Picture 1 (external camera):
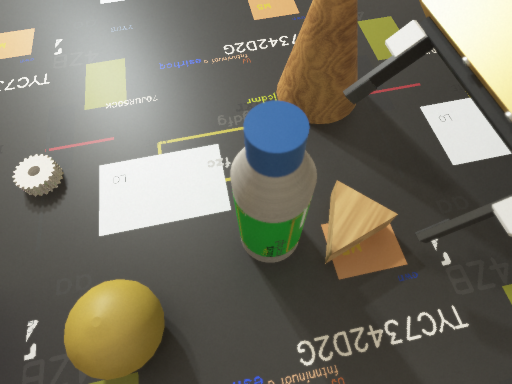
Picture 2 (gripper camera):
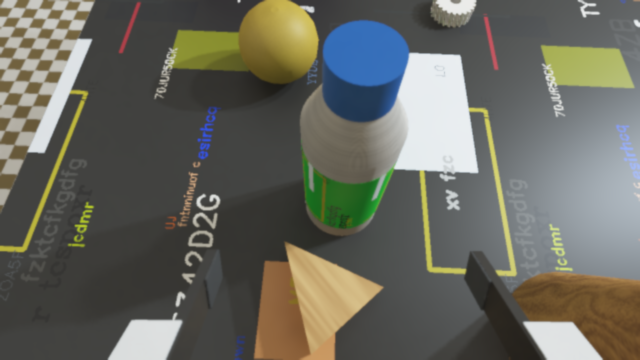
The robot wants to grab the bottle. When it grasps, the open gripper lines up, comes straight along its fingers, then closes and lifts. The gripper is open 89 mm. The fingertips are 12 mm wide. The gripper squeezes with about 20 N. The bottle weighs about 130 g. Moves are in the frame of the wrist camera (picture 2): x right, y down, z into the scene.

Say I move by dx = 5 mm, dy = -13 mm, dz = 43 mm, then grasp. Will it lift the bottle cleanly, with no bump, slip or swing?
No.

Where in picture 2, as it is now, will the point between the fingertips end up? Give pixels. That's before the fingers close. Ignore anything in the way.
[349, 216]

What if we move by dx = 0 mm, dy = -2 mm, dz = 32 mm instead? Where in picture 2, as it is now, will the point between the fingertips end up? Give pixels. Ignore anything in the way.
[340, 243]

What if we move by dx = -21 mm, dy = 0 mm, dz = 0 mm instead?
[286, 264]

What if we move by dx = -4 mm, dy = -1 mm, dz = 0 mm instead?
[332, 261]

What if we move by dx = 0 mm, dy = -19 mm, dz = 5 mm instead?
[343, 210]
